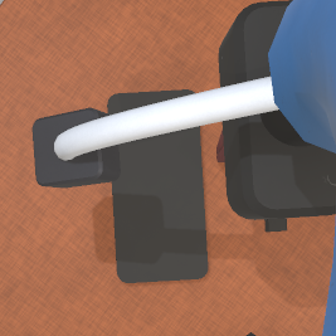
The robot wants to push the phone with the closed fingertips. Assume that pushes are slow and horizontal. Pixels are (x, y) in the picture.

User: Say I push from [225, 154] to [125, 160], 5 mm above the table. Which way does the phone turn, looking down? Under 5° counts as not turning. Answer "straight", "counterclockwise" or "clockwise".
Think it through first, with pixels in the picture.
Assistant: In the picture, it goes mostly left.
The center of mass is at [157, 186].
The push's line passes above the center of mass.
Pushing left, above the center of mass, turns it counterclockwise.
Answer: counterclockwise
